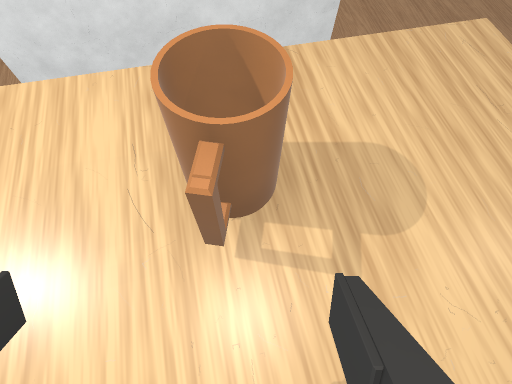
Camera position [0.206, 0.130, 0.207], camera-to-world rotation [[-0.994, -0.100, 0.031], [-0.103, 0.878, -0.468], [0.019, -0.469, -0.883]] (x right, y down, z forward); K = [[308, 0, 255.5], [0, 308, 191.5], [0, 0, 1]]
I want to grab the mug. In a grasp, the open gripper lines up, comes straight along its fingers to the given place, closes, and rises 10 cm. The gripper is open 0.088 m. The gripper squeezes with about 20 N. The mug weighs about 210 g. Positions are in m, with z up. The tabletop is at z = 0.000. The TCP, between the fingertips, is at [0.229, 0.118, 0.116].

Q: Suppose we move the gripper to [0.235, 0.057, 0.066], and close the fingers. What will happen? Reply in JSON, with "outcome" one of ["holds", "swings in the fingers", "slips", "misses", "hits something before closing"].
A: {"outcome": "holds"}
